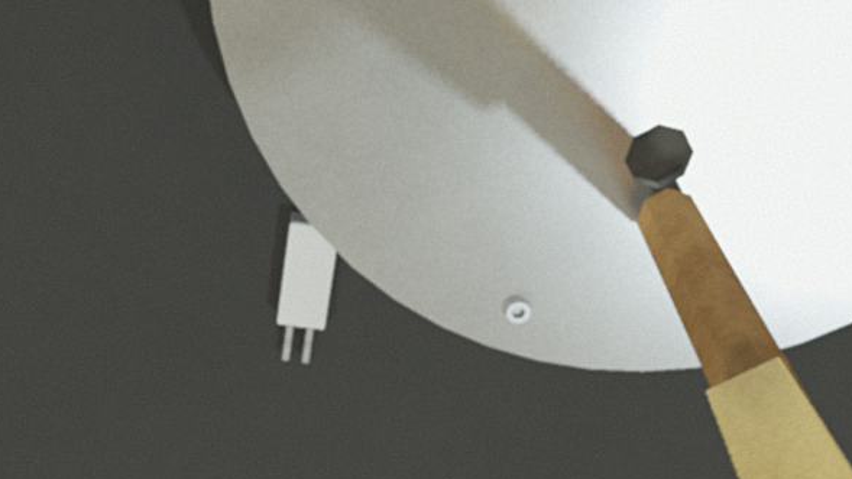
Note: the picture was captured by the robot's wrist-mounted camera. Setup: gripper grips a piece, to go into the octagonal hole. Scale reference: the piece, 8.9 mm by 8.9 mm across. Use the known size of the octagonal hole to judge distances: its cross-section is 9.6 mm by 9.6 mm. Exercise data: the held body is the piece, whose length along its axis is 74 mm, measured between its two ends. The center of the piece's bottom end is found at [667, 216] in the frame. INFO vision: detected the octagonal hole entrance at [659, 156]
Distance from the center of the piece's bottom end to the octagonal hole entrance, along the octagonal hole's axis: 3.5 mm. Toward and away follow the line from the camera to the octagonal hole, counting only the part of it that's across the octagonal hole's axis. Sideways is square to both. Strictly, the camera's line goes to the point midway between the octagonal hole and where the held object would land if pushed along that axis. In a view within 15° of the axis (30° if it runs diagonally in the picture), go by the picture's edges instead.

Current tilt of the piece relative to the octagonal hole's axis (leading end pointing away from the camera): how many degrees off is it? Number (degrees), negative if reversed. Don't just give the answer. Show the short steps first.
If it were straight, the piece would be seen about 28° from end-on
It's seen about 26° from end-on
Its rear end leans 28 - 26 = 2° nearer to the camera, so its leading end points further from the camera
=> 2

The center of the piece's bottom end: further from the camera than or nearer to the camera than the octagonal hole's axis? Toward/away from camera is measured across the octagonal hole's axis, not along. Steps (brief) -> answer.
Leading end at [667, 216], octagonal hole at [659, 156]
Gap along the axis ≈ 3.5 mm
Pushed straight in, it lands at [662, 207]
Its miss has a component of 46.3 px further from the camera
Scale that way ≈ 6.05 px/mm
Offset = 46.3 / 6.05 = 7.7 mm
=> Further
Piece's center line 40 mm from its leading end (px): [734, 346]
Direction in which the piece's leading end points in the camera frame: [-0.02, -0.47, 0.88]
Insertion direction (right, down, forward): [-0.03, -0.50, 0.87]
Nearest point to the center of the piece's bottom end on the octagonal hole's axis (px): [664, 165]
